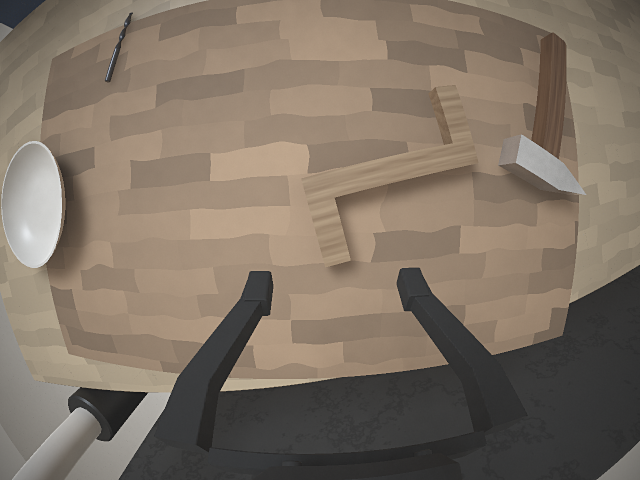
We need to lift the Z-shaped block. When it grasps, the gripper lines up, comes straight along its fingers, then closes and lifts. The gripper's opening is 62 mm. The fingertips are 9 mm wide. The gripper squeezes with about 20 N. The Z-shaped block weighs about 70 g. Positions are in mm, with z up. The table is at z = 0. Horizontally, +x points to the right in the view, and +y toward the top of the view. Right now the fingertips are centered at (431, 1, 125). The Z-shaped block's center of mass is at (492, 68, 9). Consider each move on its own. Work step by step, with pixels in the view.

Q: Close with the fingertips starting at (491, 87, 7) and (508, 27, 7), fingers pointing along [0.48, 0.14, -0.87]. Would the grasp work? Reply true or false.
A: Open fingertips: (392, 148) and (410, 214)
Their height above the table: 7 mm
Way in: clear.
The fingers overlap it by 17 mm from their tips.
Width at the pads: 22 mm
Once gripped, the pads press on it head-on.
Weight: about 70 g
Center of mass: (394, 169)
The pads can hold that.
Answer: true

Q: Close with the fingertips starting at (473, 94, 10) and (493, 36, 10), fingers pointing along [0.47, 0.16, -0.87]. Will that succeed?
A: Open fingertips: (373, 138) and (395, 204)
Their height above the table: 10 mm
Way in: clear.
The fingers overlap it by 13 mm from their tips.
Width at the pads: 23 mm
Once gripped, the pads press on it head-on.
Weight: about 70 g
Center of mass: (394, 169)
The pads can hold that.
Answer: Yes

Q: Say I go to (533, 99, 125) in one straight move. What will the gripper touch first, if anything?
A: Path of the gripper's tip: (336, 278) to (510, 103)
Height above the table: 125 mm to 125 mm
Nothing is in the way.
Answer: Nothing

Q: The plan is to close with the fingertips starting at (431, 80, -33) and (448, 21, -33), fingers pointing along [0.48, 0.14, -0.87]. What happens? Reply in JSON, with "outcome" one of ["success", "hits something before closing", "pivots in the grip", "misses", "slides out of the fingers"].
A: Open fingertips: (324, 159) and (341, 218)
Their height above the table: -33 mm
Way in: a finger hits the Z-shaped block at (318, 242).
Answer: {"outcome": "hits something before closing"}

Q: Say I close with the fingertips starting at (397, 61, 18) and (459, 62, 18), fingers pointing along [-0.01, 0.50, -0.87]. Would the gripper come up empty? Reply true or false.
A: Open fingertips: (285, 173) and (359, 172)
Their height above the table: 18 mm
Way in: a finger hits the Z-shaped block at (370, 181).
Answer: true

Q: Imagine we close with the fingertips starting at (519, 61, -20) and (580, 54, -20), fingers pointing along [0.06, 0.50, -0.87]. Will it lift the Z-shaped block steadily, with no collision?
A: Open fingertips: (411, 179) and (464, 189)
Their height above the table: -20 mm
Way in: a finger hits the table at (407, 196).
Answer: No
